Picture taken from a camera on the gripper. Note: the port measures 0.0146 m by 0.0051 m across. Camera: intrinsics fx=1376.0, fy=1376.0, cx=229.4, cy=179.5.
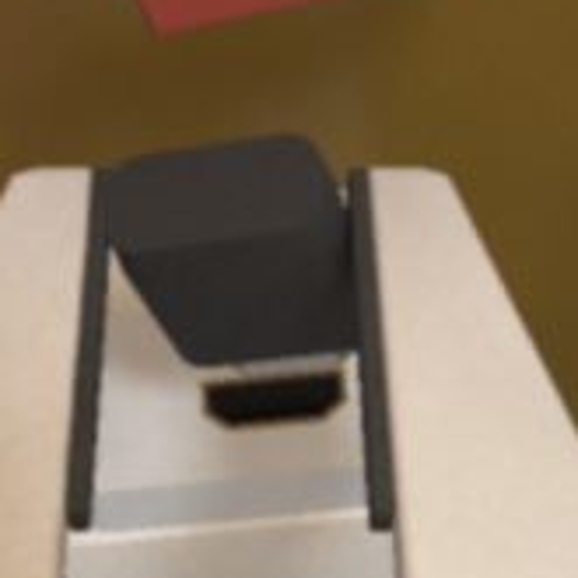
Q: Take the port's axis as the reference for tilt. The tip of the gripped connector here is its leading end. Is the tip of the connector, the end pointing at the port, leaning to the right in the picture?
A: Yes
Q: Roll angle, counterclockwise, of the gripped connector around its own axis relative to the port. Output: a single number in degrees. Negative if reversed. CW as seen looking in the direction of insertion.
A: -3
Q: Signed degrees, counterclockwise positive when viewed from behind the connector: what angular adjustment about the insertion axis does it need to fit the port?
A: +3
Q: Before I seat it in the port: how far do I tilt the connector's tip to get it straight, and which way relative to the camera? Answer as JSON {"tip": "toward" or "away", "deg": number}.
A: {"tip": "toward", "deg": 6}
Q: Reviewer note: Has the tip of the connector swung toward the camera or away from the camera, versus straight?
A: The tip has swung 6° away from the camera.
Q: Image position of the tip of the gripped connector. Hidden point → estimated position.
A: (293, 352)
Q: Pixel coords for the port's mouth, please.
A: (274, 400)
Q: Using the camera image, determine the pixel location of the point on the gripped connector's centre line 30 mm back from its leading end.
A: (220, 209)
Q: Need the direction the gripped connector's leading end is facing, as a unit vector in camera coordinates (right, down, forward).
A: [0.25, 0.51, 0.82]
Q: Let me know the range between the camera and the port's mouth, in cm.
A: 15.1 cm
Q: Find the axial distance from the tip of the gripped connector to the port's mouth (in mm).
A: 9.1 mm
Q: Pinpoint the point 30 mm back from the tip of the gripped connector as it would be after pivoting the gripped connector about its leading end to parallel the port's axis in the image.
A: (266, 172)
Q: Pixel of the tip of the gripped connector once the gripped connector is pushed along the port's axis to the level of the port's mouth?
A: (299, 396)
